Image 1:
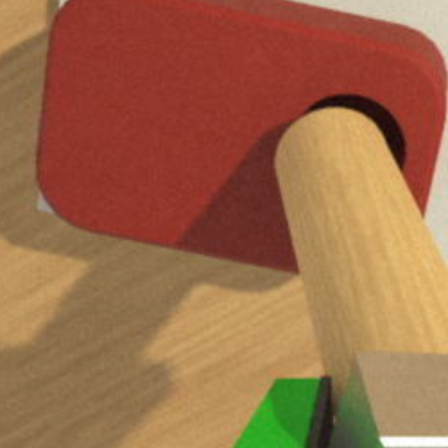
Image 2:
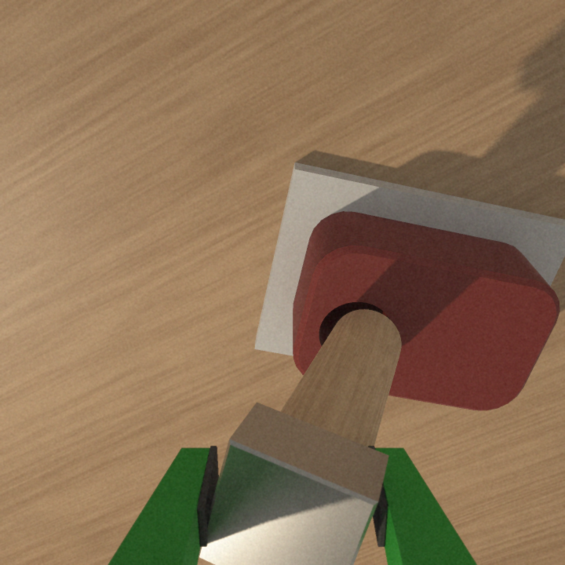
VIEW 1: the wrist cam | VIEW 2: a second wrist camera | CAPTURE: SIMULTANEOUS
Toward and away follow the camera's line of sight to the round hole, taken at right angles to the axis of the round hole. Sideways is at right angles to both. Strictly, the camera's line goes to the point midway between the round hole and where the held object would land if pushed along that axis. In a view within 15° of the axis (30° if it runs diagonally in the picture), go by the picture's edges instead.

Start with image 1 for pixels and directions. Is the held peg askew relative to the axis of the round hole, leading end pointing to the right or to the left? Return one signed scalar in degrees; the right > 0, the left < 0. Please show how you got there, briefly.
Leading end at (331, 158)
50 mm back along its center line: (393, 329)
If it were straight, that would be at (279, 269)
The difference has a component of 129.9 px to the right
At about 7.66 px/mm, that's 129.9 / 7.66 = 17.0 mm
Its tail end leans asin(17.0 / 50) = 20° that way, so its leading end points to the left
=> -20
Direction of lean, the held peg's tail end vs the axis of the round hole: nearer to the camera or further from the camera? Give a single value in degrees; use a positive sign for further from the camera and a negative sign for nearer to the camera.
4
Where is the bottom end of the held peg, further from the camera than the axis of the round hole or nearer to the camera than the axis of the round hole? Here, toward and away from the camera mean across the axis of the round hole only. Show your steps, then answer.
Image 1: leading end at (331, 158), round hole at (347, 150)
Image 2: leading end at (365, 342), round hole at (355, 333)
Let g be the gap along the axis, d the offset away from image 1's camera, and s the offset to the right in image 1
s ≈ -2.2 mm
In image 1 it looks 2.5 mm out along the axis: 0.29 g + 0.96 d + 0.02 s = 2.5
In image 2 it looks 3.0 mm out along the axis: 0.55 g - 0.67 d - 0.49 s = 3.0
Solving: g = 4.9 mm, d = 1.2 mm
=> further
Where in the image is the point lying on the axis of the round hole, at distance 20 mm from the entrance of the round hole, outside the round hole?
(334, 183)
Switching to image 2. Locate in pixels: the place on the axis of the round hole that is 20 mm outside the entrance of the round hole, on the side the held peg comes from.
(363, 374)
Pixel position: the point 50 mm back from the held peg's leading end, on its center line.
(327, 428)
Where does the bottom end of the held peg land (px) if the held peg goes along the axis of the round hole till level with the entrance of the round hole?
(364, 333)
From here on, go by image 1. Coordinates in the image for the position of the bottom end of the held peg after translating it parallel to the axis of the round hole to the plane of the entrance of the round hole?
(334, 151)
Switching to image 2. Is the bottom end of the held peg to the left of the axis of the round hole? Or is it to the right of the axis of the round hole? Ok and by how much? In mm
right, 2.4 mm
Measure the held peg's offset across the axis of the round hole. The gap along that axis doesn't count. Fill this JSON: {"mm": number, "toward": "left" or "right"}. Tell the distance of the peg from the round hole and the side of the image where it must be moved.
{"mm": 2.4, "toward": "left"}
